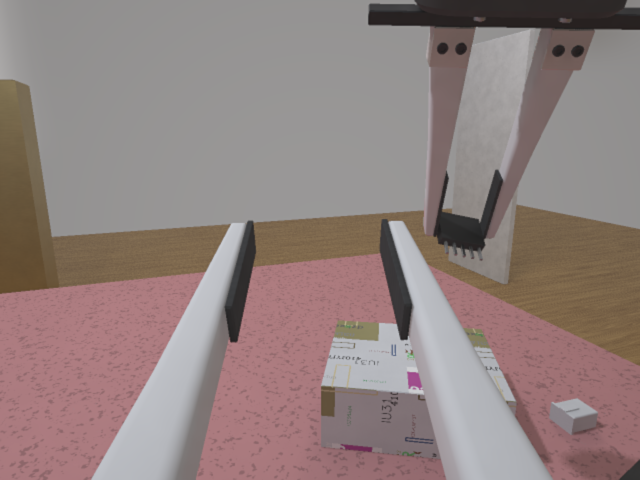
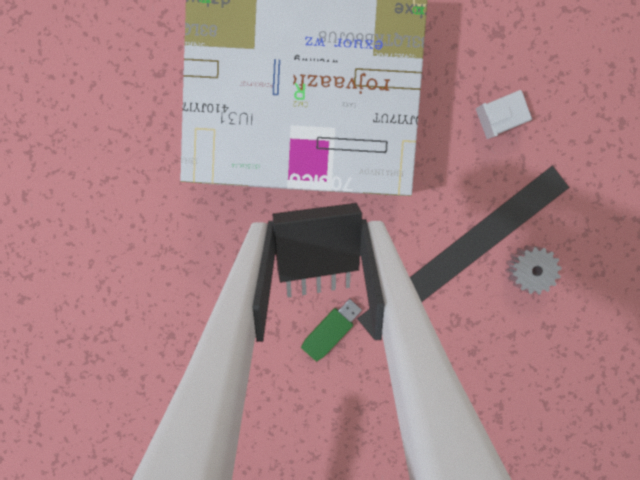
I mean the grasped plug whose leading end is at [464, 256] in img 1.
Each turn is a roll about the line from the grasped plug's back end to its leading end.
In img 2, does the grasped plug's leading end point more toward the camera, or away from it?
away
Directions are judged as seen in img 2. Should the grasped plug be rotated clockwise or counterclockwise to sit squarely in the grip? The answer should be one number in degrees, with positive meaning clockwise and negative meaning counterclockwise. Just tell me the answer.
12
